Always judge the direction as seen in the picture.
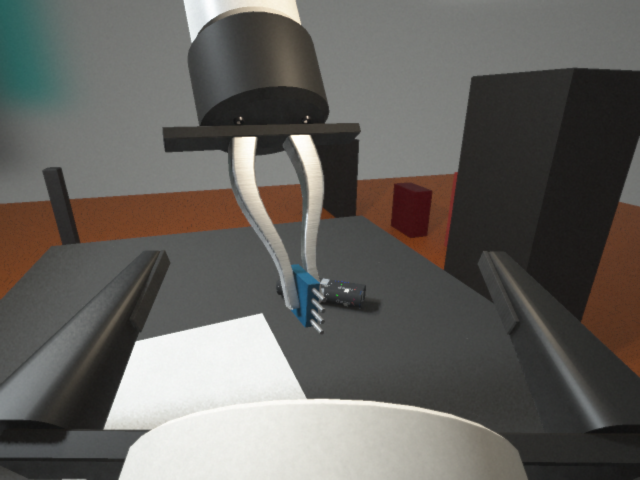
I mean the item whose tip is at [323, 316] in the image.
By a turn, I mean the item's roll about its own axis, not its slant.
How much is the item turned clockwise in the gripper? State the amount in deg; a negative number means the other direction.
5.4
